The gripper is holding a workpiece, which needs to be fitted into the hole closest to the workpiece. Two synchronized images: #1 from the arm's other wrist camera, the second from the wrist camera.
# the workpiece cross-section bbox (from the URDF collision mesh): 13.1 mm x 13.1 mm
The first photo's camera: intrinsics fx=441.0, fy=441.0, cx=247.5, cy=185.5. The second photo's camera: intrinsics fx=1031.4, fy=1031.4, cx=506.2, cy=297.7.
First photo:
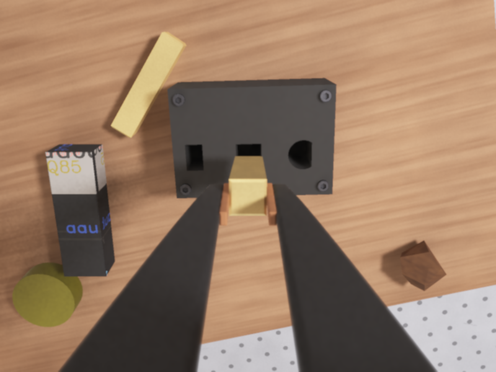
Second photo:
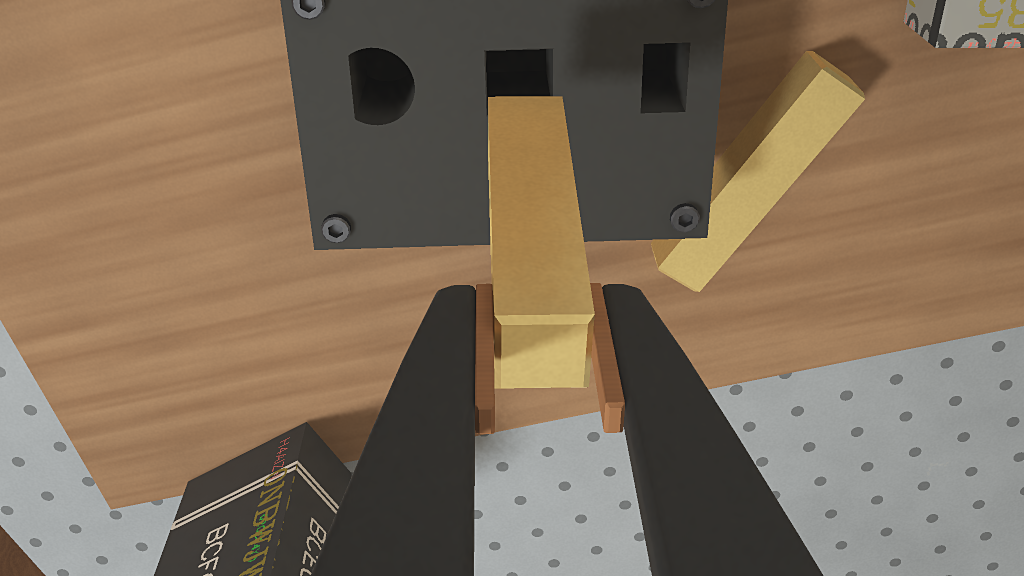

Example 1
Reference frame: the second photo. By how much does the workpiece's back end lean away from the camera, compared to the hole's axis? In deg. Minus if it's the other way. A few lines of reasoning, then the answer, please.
If it were straight, the workpiece would be seen about 22° from end-on
It's seen about 29° from end-on
Its back end leans 29 - 22 = 7° away from the camera, so its tip points toward the camera
So: 7

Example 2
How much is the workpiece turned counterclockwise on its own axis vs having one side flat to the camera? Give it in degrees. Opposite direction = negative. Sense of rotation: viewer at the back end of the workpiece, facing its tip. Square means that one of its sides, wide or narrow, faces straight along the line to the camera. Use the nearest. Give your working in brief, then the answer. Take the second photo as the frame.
Across its tip, its midline runs from [493, 127] to [555, 126]
Square to the camera, that would run from [493, 129] to [555, 124]
So it's rolled about 5° clockwise
So: -5

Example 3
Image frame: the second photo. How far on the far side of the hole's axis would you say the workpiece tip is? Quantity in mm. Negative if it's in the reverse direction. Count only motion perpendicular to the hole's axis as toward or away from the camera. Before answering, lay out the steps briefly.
The second photo: tip at [524, 126], hole at [519, 82]
The first photo: tip at [248, 169], hole at [248, 156]
Let g be the gap along the axis, d the offset away from the second photo's camera, and s the offset to the right in the second photo
s ≈ 0.0 mm
In the second photo it looks 7.8 mm out along the axis: 0.33 g + 0.94 d = 7.8
In the first photo it looks 6.4 mm out along the axis: 0.26 g - 0.96 d + 0.09 s = 6.4
Solving: g = 24.1 mm, d = -0.1 mm
So: -0.1

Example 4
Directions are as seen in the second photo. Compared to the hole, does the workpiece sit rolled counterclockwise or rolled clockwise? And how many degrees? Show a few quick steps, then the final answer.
Across its tip, its midline runs from [493, 127] to [555, 126]
Matched to the hole, that would run from [493, 127] to [555, 125]
So it's rolled about 2° clockwise
So: clockwise, 2°
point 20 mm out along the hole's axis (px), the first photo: [248, 166]
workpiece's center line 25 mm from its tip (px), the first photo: [248, 178]
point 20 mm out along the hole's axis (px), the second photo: [523, 119]
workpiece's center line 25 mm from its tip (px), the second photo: [530, 203]
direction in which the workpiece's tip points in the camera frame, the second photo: [-0.03, -0.62, 0.78]
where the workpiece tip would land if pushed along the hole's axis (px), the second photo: [519, 82]
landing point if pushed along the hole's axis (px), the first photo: [248, 156]
